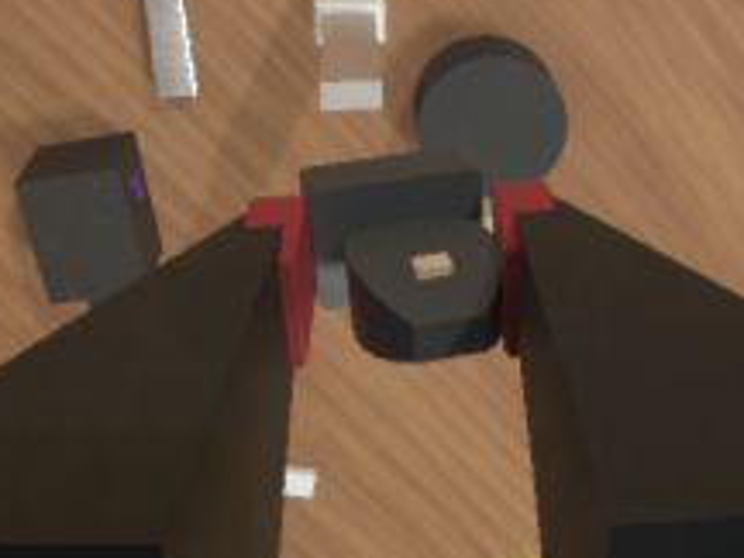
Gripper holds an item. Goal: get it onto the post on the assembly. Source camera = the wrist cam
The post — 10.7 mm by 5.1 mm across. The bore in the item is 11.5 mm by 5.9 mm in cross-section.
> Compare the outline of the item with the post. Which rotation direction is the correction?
Clockwise

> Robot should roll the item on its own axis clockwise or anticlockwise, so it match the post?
clockwise

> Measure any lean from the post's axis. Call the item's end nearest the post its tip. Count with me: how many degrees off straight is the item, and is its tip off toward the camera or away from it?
2.0 degrees, away from the camera.

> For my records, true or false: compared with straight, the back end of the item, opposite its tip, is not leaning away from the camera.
True

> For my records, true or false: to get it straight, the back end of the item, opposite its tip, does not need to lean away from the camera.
False

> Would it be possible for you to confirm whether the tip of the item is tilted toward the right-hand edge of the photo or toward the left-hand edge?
It is tilted toward the left-hand edge.

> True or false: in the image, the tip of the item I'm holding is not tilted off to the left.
False

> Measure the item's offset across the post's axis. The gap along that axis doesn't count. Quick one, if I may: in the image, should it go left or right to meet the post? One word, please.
left
